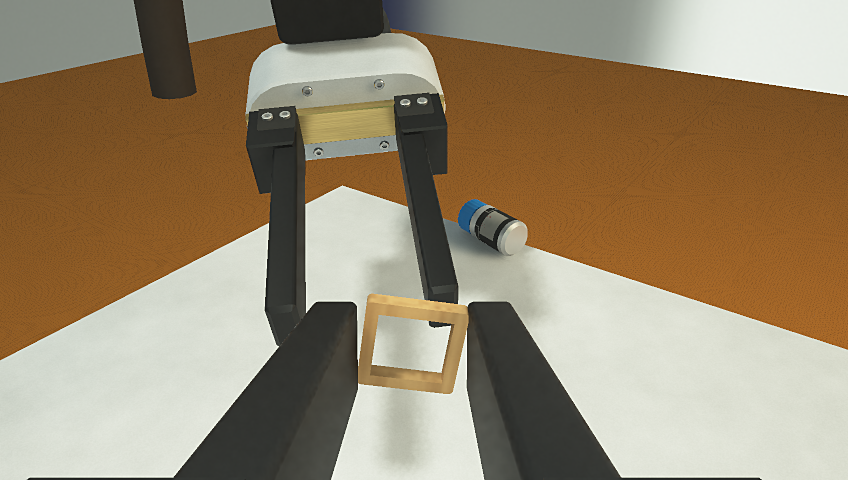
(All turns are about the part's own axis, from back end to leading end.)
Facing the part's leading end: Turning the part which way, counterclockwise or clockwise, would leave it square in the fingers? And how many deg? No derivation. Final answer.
Clockwise, 9°

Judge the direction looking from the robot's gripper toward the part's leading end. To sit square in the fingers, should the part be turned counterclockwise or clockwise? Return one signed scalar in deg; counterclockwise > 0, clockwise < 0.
9

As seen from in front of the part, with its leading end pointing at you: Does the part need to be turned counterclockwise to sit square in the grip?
No

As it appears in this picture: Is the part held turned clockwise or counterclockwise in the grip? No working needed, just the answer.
Clockwise
